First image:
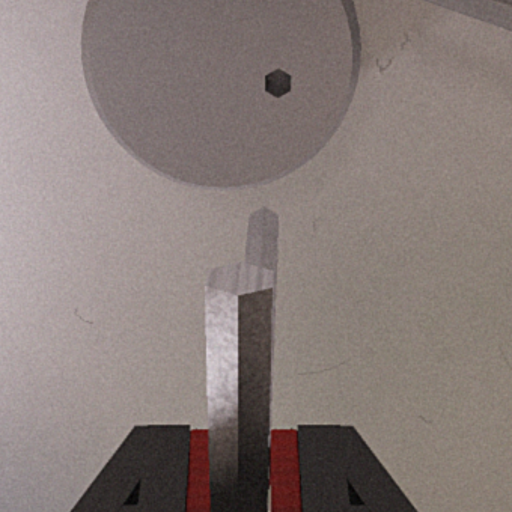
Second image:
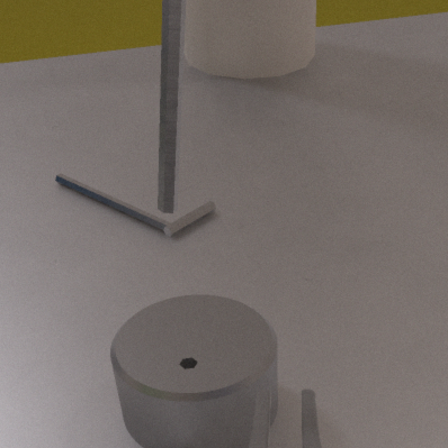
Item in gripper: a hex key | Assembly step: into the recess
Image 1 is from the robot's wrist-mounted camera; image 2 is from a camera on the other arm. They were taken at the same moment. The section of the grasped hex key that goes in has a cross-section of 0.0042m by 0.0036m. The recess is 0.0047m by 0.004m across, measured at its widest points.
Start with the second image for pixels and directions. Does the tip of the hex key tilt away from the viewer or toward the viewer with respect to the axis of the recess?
Toward

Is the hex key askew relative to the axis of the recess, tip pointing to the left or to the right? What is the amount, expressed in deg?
Left, 8 deg

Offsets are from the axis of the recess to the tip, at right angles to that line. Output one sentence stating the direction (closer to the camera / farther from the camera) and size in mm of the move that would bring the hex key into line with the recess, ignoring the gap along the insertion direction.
Move it 2.8 mm closer to the camera.

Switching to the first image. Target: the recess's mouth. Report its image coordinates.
[278, 83]

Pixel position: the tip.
[264, 222]

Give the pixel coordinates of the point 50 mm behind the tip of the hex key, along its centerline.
[246, 466]

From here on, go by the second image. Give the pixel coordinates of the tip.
[167, 210]

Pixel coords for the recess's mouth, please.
[188, 363]

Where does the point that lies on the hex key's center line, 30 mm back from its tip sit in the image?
[172, 60]

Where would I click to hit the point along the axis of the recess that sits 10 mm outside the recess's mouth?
[184, 331]

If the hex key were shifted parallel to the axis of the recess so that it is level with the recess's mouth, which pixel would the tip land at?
[184, 356]

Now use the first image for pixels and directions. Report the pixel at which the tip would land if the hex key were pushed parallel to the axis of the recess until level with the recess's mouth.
[259, 86]
